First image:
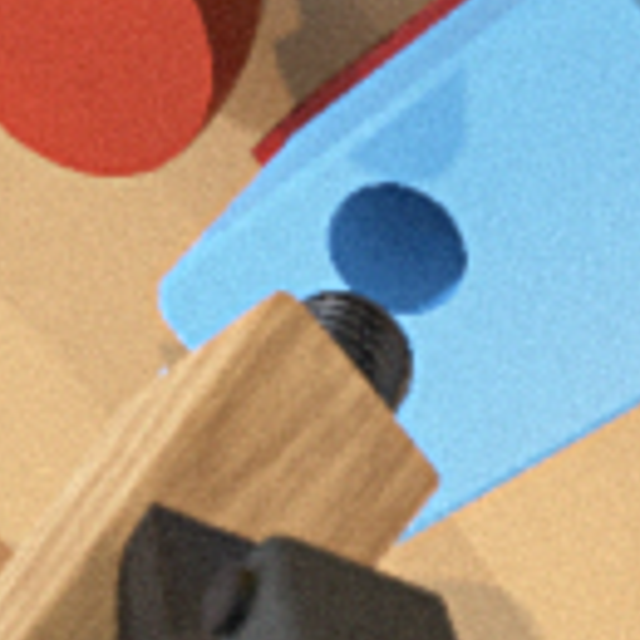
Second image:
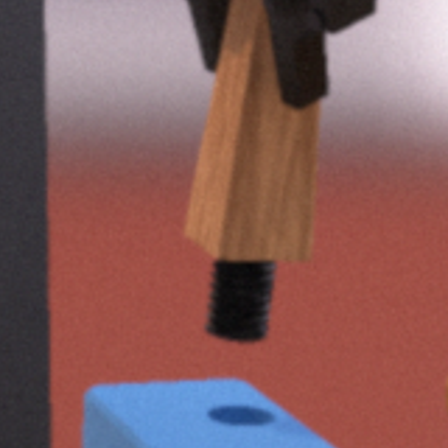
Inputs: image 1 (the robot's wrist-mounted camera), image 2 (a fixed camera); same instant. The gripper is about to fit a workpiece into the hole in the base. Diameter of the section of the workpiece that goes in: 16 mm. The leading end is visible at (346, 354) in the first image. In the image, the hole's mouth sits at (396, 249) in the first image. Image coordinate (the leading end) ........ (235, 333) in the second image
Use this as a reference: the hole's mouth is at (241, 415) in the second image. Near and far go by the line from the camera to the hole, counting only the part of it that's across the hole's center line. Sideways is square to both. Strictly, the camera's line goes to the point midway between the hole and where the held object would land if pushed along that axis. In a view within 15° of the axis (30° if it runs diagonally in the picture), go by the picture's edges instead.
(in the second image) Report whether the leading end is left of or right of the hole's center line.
left

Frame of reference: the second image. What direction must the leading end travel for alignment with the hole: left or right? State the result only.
right

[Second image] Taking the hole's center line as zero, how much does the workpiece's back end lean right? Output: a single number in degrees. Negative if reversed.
3.6

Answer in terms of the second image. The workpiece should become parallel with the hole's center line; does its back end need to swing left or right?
left

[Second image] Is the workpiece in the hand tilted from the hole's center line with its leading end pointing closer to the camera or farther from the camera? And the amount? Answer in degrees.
farther, 2.4°

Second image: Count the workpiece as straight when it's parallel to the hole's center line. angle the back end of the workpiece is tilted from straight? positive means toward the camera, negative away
+2.4°

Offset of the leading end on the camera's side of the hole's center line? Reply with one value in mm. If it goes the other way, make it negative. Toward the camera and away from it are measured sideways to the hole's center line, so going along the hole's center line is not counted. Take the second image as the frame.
0.2

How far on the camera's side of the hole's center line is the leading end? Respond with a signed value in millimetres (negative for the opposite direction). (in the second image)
0.2

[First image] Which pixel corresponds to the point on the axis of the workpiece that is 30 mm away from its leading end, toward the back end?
(247, 484)

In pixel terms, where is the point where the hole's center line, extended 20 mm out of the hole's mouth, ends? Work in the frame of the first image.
(339, 329)

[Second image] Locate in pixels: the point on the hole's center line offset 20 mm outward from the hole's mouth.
(246, 337)

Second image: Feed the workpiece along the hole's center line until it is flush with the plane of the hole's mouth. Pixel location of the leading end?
(230, 415)

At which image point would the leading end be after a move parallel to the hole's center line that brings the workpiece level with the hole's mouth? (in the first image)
(405, 269)

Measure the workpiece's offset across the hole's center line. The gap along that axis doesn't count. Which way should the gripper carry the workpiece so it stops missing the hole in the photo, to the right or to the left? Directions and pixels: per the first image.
It should carry it to the left.

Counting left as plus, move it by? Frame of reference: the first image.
2.2 mm

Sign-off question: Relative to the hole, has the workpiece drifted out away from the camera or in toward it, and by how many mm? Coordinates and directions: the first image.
Out away from the camera, 1.5 mm

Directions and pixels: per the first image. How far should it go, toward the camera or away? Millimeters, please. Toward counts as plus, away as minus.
+1.5 mm
